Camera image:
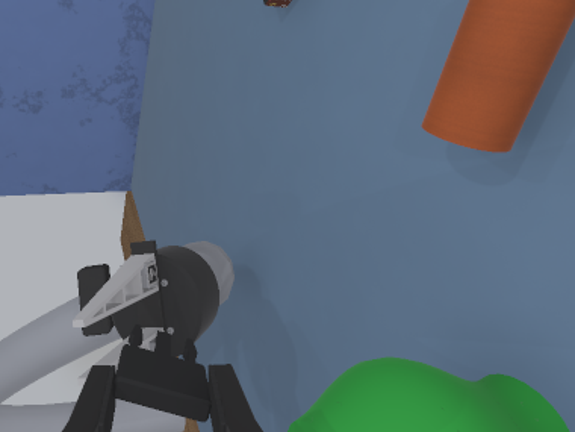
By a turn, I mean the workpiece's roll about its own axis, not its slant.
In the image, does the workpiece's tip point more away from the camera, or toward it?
away

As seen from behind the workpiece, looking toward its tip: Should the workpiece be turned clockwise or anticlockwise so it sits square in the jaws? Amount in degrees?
anticlockwise, 15°

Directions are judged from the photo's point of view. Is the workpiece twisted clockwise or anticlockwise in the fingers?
clockwise
